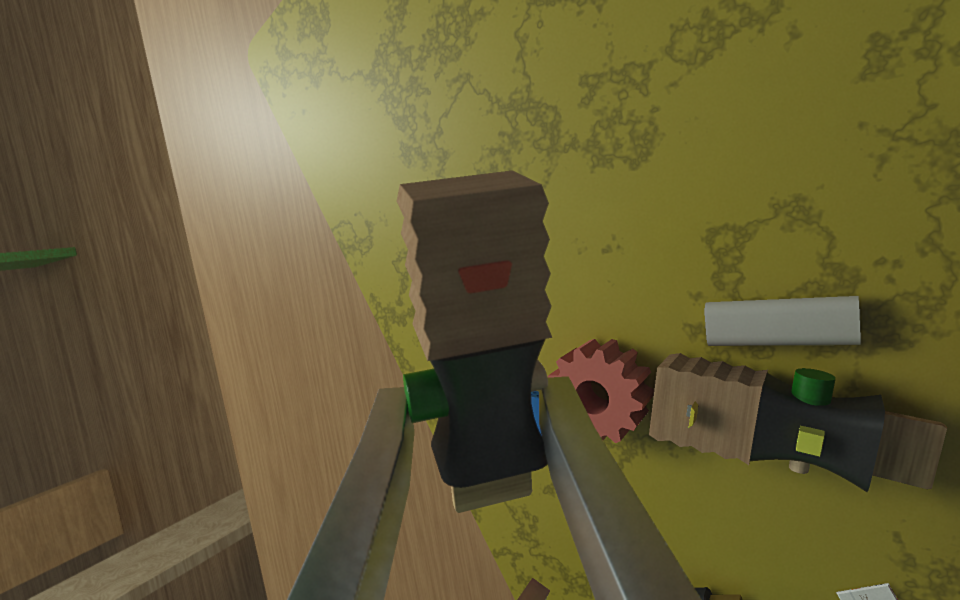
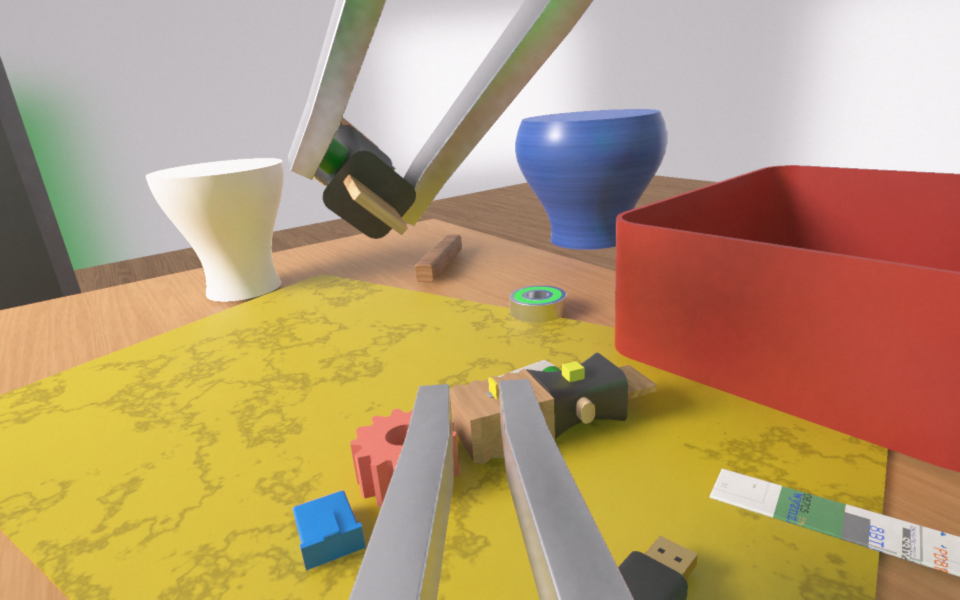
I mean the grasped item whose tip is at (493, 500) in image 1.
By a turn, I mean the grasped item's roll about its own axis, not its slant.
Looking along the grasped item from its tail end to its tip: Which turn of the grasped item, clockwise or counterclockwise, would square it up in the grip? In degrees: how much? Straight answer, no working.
clockwise, 13°
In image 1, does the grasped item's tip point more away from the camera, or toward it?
away
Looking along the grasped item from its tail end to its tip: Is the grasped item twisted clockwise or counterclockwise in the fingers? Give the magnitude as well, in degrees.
counterclockwise, 13°
